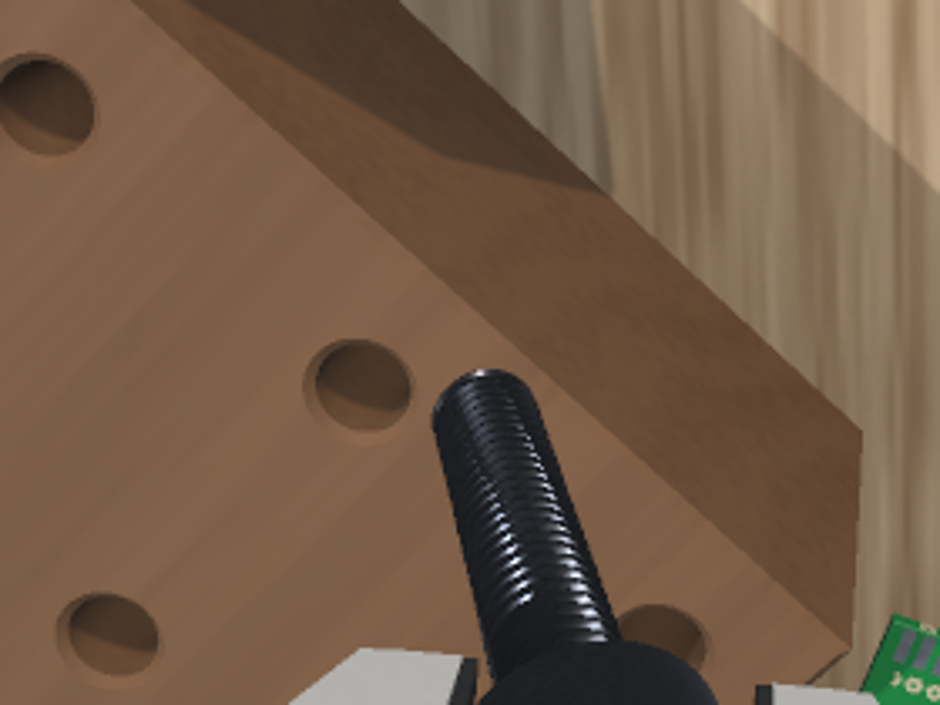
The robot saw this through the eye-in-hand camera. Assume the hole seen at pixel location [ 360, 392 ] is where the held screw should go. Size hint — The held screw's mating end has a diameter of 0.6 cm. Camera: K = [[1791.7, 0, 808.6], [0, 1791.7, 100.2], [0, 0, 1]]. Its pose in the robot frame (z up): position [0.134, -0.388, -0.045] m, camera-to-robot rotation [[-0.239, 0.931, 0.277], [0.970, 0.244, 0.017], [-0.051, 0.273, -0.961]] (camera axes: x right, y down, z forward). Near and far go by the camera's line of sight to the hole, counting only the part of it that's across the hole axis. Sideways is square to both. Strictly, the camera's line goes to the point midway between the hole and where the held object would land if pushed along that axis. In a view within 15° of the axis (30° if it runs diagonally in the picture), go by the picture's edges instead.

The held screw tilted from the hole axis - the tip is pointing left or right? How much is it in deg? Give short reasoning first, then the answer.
Tip at (484,414)
20 mm back along its center line: (543,611)
If it were straight, that would be at (385,609)
The difference has a component of 137.0 px right
At about 21.86 px/mm, that's 137.0 / 21.86 = 6.3 mm
Its back end leans asin(6.3 / 20) = 18° that way, so its tip points left
Final answer: Left, 18°
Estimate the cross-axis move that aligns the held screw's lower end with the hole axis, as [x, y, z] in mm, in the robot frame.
[14.5, -12.4, 0.0]
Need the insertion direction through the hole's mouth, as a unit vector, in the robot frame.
[0.00, 0.00, -1.00]
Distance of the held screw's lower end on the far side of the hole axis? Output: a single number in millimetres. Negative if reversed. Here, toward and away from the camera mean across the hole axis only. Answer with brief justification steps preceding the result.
Tip at (484,414), hole at (360,392)
Gap along the axis ≈ 25.8 mm
Pushed straight in, it lands at (567,251)
Its miss has a component of 225.6 px closer to the camera
Scale that way ≈ 12.86 px/mm
Offset = 225.6 / 12.86 = 17.5 mm
Final answer: -17.5
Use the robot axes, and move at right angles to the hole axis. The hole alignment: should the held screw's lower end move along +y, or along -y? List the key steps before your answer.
Move right ≈ -7.4 mm, along [0.30, 0.95, 0.00]
Move farther from the camera ≈ 17.5 mm, along [0.95, -0.30, 0.00]
y: -7.4 × 0.95 + 17.5 × -0.3 = -12.3 mm
Final answer: -y
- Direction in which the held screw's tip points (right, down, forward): [-0.30, -0.29, 0.91]
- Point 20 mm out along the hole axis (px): (265,532)
